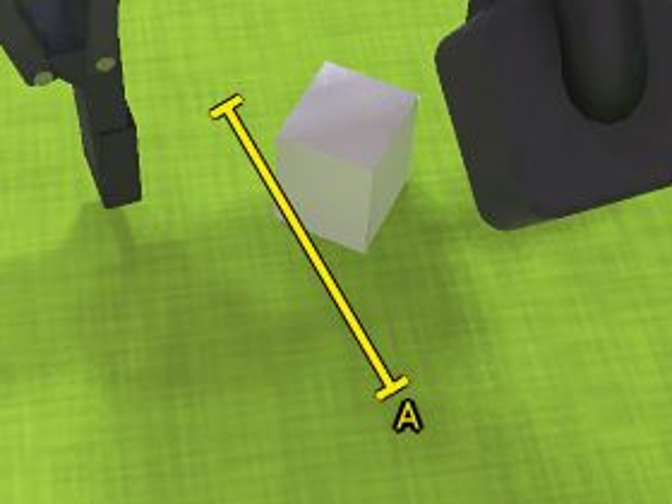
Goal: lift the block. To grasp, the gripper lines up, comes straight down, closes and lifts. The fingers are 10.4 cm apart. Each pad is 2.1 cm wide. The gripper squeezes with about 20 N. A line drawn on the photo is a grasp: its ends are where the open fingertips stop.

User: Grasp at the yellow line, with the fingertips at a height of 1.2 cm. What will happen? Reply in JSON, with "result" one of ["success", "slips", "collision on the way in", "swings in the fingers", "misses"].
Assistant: {"result": "slips"}
